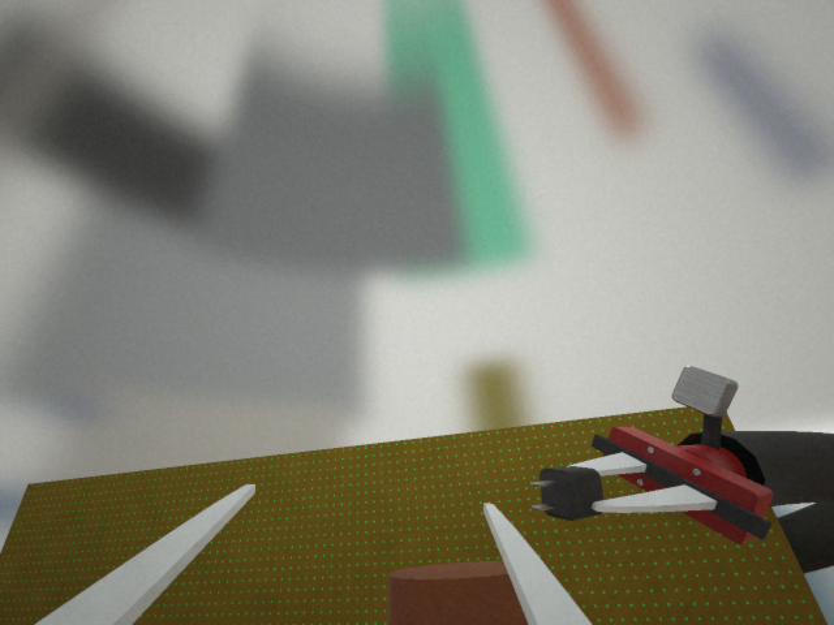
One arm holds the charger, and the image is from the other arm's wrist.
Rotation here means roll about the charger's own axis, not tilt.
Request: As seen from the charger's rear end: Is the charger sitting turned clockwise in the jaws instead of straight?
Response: Yes
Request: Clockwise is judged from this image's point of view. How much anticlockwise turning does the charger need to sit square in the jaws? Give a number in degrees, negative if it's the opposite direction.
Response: -25
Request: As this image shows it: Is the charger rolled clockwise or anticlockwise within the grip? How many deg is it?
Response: Anticlockwise, 25°
